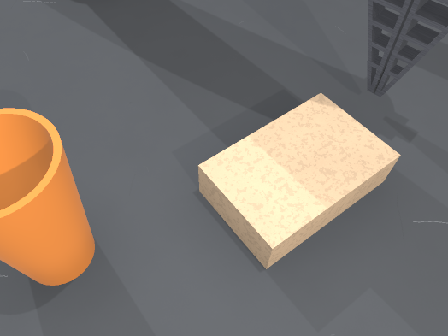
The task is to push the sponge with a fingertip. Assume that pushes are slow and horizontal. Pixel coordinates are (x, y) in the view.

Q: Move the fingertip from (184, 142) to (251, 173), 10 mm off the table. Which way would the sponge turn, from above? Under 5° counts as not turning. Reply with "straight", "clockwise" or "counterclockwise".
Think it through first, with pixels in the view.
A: In the view, it goes mostly right.
The center of mass is at (295, 173). Projected to the push's height, it's at (294, 178).
The push's line passes below the center of mass.
Pushing right, below the center of mass, turns it counterclockwise.
Answer: counterclockwise
